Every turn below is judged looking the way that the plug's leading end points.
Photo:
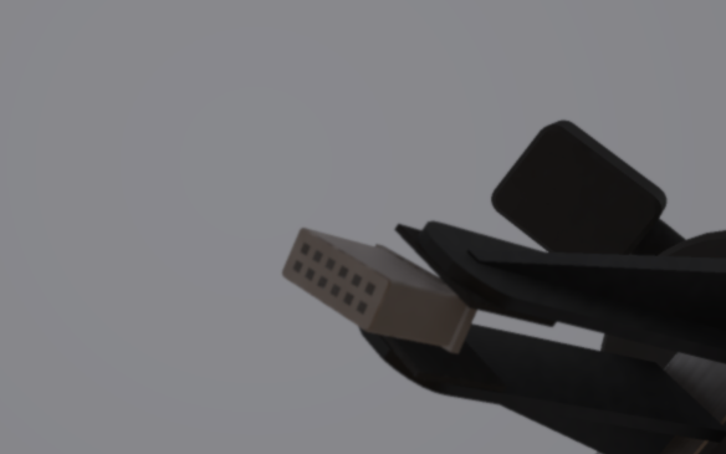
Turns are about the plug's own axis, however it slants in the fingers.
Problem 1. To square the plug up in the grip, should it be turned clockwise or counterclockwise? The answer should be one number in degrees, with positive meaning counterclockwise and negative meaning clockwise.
+14
